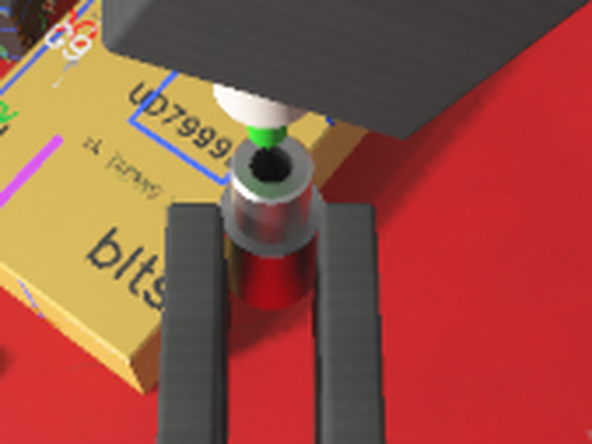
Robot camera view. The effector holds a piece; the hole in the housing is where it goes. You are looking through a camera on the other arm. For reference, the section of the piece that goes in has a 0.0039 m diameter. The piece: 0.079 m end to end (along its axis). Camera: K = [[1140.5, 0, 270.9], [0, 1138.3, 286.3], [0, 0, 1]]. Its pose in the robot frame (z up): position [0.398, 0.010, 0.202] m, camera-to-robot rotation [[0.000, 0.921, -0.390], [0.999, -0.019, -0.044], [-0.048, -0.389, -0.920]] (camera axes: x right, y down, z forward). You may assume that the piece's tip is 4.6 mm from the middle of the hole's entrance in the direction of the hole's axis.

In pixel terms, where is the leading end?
(267,131)
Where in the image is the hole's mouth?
(271,165)
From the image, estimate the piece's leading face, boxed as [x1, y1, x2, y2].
[248, 114, 287, 148]
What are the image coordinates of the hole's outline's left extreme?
(249,165)
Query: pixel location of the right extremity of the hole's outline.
(293,165)
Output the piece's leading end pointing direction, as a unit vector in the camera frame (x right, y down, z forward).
[0.00, 0.40, 0.92]
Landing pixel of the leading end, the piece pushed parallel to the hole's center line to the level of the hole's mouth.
(268,155)
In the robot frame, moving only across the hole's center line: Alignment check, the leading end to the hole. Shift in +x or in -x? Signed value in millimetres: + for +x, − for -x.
1.1
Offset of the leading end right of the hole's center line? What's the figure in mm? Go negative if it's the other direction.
-0.3
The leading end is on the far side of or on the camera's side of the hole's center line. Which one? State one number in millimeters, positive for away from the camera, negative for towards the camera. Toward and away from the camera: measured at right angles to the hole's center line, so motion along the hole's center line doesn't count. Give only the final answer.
1.1
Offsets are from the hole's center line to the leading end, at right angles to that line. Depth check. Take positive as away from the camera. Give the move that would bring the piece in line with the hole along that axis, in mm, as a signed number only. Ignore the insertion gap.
-1.1
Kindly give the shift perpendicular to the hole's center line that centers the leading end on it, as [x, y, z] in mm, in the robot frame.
[1.1, 0.3, 0.0]
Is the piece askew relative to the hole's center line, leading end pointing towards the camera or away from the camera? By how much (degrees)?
Unclear from this view: somewhere between 23.0 degrees towards and 6.0 degrees away. I'd look again from closer, or from another side.
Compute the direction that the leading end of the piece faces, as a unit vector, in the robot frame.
[0.01, -0.05, -1.00]
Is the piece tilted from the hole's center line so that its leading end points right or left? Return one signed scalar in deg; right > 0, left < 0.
0.0
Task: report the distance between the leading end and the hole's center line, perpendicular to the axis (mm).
1.2
